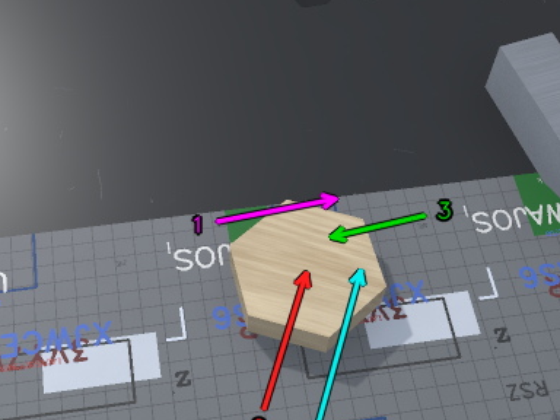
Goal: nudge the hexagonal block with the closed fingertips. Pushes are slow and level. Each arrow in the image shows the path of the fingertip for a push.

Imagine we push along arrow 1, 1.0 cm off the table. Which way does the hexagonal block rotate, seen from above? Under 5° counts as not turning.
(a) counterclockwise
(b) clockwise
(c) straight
b
